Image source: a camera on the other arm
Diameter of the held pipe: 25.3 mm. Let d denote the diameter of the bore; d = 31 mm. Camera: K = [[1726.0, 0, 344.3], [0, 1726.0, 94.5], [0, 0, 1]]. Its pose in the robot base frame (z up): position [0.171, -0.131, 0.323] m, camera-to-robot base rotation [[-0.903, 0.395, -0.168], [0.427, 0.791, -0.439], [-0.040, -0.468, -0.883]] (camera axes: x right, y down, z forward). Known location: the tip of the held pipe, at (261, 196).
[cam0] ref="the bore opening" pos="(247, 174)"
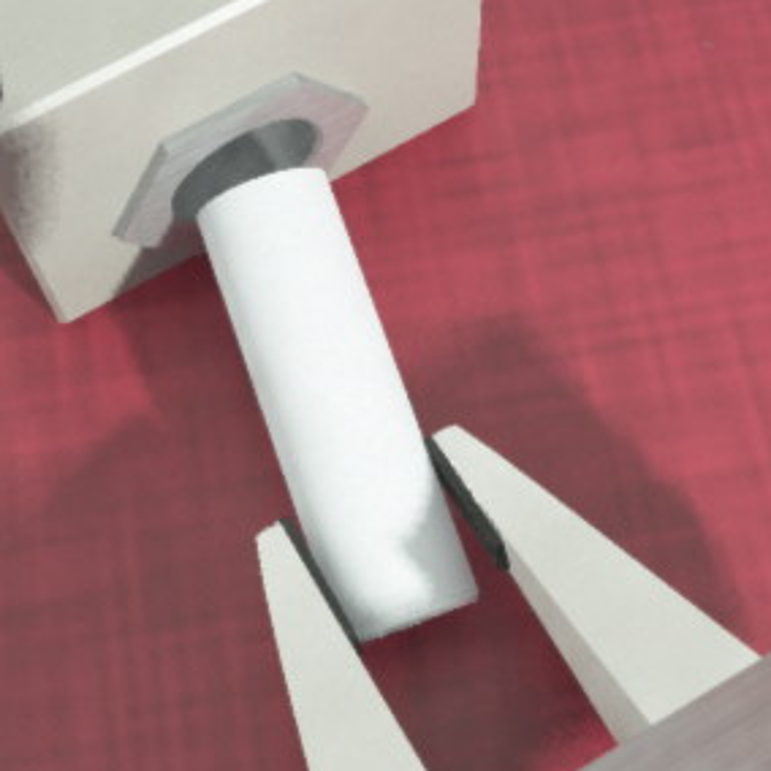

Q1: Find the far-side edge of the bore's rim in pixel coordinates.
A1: (264, 202)

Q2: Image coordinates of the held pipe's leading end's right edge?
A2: (324, 172)

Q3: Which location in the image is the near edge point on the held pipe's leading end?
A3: (249, 181)

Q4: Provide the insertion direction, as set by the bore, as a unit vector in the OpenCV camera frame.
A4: [-0.50, -0.76, 0.42]

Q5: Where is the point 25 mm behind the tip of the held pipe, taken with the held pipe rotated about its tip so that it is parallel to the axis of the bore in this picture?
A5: (327, 304)

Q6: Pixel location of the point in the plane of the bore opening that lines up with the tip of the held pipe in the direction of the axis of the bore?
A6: (247, 173)

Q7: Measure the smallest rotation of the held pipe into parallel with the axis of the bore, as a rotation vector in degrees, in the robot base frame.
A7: [10, 1, 10]

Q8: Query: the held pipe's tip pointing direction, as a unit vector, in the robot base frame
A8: [-0.10, -0.98, 0.17]

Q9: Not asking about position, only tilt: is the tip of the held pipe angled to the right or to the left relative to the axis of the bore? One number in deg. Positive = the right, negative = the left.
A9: +11

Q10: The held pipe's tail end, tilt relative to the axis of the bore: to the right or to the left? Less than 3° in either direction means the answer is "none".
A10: Left

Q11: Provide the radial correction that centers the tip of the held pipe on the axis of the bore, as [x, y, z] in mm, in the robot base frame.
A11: [0.0, 0.0, -0.5]

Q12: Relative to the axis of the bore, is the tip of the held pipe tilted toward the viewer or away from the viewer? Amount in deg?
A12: Toward, 8°
